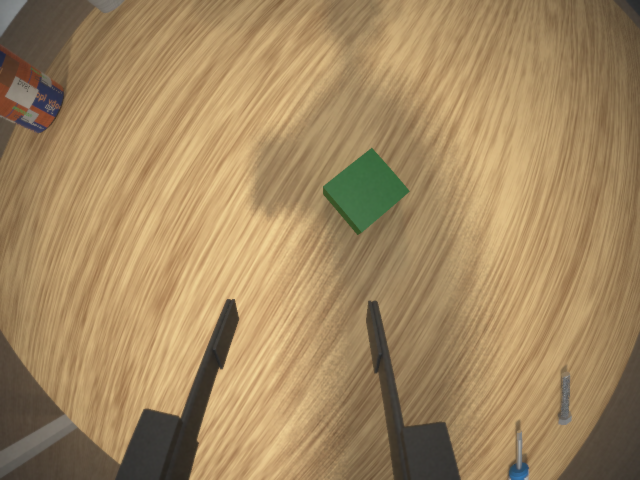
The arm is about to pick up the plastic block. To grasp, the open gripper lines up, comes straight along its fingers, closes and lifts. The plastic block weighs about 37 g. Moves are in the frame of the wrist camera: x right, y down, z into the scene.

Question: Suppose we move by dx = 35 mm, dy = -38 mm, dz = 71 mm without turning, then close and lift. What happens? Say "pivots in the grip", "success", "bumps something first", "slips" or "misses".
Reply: slips
